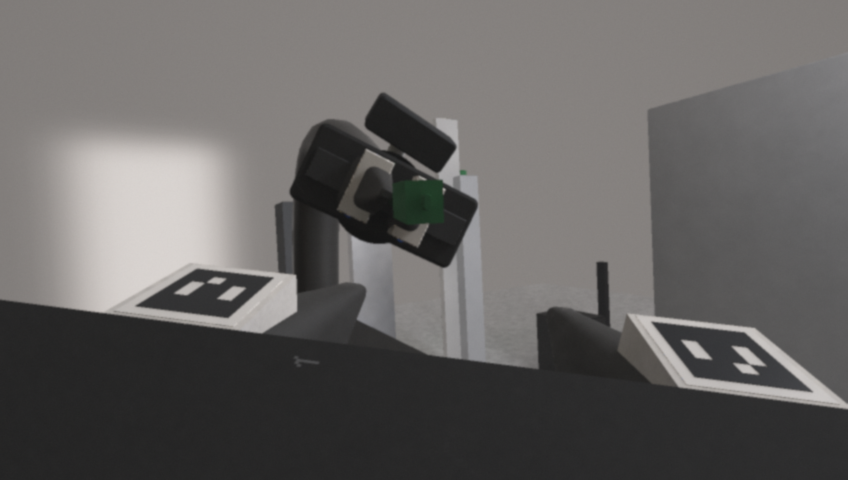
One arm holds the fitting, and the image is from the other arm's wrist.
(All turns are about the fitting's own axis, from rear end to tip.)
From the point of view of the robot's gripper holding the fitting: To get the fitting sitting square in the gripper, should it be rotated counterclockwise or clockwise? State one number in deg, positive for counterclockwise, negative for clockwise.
28
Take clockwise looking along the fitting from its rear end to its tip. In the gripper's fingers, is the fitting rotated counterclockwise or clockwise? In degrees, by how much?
Clockwise, 28°
